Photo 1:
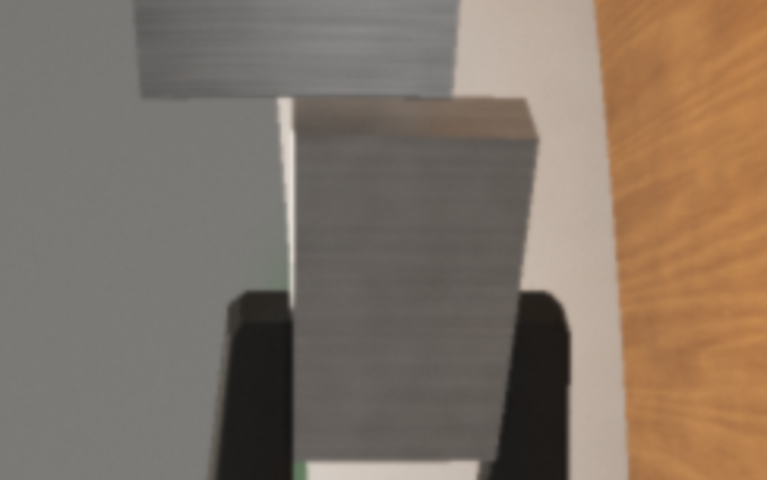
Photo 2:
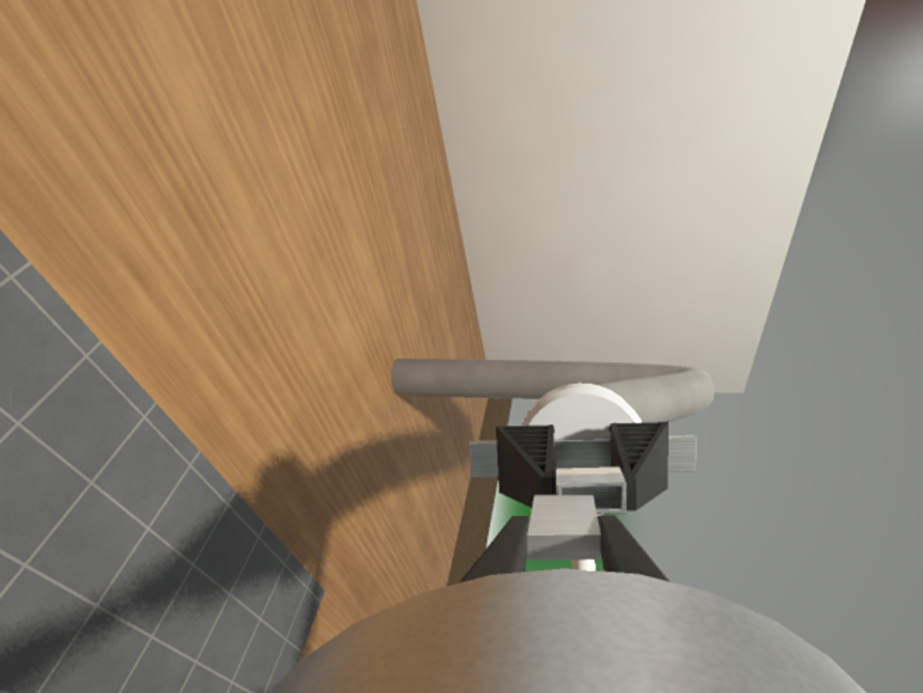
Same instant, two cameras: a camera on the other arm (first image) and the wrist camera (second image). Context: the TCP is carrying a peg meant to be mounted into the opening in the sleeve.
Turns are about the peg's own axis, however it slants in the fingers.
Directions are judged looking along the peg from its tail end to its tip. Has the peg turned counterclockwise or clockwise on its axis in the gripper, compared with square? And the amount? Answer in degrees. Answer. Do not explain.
0 degrees
